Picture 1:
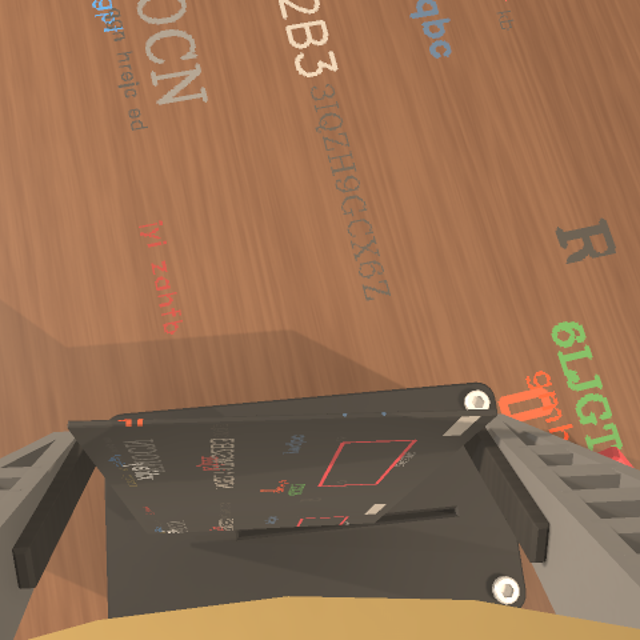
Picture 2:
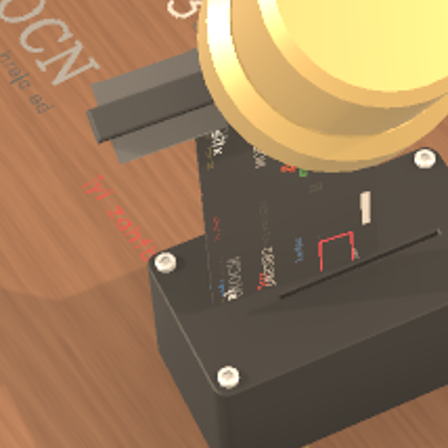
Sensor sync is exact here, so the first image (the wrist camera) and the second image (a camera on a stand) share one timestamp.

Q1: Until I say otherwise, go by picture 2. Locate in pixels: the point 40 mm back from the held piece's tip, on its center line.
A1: (289, 177)
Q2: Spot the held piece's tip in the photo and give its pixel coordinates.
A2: (295, 277)
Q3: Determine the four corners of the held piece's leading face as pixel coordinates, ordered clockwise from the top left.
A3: (216, 302), (372, 252), (373, 253), (217, 303)
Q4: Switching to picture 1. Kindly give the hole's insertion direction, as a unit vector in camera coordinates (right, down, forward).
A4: [-0.07, 0.24, 0.97]
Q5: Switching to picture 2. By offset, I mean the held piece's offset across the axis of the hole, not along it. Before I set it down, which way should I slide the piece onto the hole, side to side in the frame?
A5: Right
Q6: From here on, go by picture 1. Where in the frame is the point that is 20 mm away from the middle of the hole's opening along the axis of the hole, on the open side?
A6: (359, 527)
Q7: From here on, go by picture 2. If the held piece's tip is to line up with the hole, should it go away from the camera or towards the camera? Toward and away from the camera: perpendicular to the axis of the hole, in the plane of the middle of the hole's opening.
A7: Away
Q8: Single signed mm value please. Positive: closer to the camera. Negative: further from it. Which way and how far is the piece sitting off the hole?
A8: 8.0
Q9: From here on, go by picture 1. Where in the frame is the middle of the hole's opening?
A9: (348, 522)
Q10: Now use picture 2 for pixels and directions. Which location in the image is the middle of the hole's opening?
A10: (359, 263)
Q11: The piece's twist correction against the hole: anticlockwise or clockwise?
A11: The twist correction is anticlockwise.
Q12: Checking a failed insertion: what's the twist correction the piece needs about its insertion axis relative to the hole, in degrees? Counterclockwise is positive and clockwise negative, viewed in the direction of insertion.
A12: 3°
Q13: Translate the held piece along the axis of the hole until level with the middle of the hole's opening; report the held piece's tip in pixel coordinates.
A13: (296, 285)
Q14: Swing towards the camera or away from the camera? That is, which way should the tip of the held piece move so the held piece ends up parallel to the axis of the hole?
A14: Away
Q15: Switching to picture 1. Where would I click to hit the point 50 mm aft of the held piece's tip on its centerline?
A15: (274, 480)
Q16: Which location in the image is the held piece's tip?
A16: (263, 526)
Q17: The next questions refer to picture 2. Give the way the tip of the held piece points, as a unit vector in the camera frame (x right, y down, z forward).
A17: [0.05, 0.73, 0.68]
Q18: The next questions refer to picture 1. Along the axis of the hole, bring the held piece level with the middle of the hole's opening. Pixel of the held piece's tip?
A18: (263, 525)
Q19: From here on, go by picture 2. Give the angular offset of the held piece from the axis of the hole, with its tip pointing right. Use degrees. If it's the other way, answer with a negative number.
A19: 2
